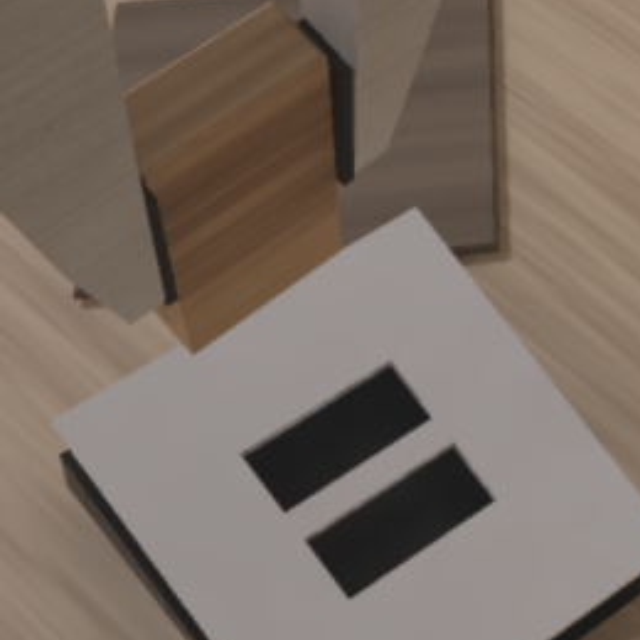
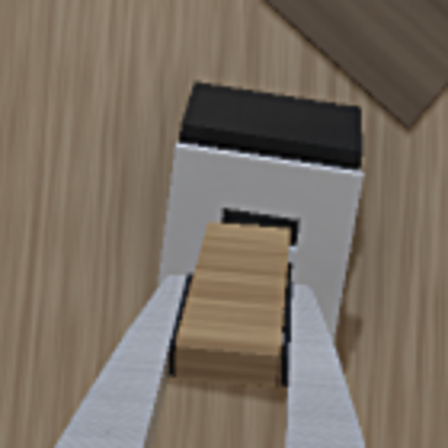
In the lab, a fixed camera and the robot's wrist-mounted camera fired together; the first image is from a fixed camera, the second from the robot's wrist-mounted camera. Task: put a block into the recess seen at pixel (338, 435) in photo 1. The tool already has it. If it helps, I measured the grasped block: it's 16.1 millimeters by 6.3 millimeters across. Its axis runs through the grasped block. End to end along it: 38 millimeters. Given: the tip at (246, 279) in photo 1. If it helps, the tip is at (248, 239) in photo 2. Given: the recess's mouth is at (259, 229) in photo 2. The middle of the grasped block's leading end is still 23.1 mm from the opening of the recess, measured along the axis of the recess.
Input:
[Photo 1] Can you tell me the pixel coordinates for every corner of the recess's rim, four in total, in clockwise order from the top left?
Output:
(239, 453), (390, 359), (434, 416), (284, 513)
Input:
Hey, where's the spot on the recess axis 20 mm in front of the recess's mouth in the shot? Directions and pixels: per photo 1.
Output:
(335, 367)
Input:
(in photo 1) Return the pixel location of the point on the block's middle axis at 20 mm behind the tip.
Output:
(229, 187)
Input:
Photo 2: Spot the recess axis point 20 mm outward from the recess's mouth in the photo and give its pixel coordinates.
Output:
(253, 279)
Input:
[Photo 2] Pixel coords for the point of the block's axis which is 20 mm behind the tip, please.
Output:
(238, 298)
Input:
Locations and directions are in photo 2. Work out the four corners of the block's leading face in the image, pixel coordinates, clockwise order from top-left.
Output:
(210, 223), (288, 229), (286, 255), (209, 248)
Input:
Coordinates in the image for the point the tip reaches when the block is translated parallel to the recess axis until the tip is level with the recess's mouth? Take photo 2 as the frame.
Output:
(256, 184)
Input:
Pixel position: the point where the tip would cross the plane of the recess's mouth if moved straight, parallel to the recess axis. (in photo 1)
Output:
(259, 366)
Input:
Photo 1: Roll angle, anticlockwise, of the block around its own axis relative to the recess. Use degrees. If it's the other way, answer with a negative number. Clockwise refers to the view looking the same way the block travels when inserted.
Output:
4.8
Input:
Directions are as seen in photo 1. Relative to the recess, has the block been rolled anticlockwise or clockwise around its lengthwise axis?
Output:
Anticlockwise
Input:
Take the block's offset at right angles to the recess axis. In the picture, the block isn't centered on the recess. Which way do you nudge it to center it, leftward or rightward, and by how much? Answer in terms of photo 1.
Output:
Rightward, 7.0 mm
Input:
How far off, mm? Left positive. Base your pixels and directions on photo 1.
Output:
7.0 mm
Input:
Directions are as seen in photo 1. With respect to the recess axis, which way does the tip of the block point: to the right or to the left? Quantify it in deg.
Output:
0.8 degrees right
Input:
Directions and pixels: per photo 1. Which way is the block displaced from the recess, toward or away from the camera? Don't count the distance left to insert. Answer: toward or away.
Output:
away
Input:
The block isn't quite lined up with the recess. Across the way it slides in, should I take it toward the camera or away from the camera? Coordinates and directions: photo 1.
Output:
toward
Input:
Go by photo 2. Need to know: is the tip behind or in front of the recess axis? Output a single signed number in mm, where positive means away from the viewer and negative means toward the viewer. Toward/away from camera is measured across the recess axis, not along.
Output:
-10.6
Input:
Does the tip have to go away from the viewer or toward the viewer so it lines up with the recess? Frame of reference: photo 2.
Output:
Away
